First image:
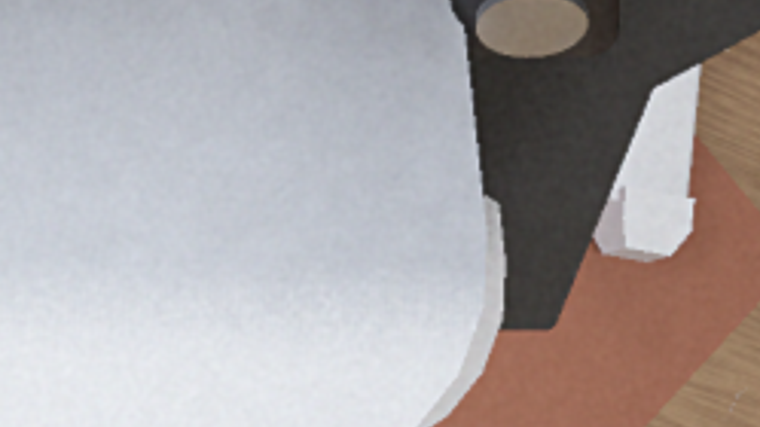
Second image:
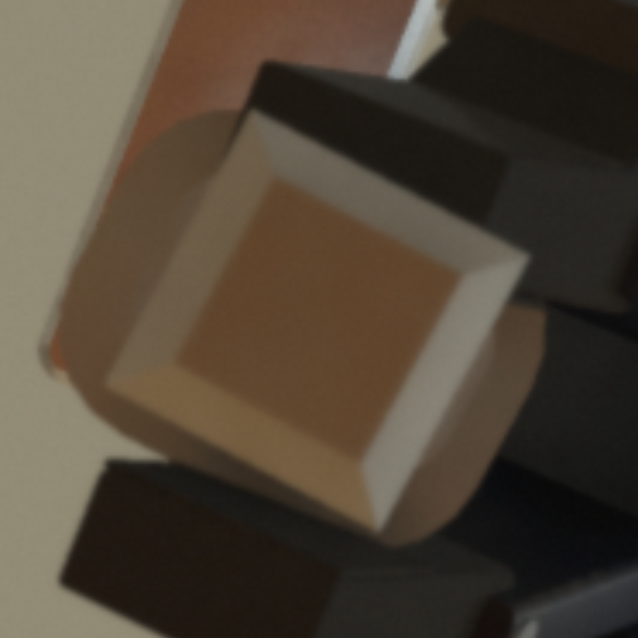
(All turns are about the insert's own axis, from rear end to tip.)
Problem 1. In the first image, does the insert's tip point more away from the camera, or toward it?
away
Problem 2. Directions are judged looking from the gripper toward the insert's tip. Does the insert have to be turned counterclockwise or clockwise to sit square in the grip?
clockwise
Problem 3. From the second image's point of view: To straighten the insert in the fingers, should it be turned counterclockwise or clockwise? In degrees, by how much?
counterclockwise, 7 degrees
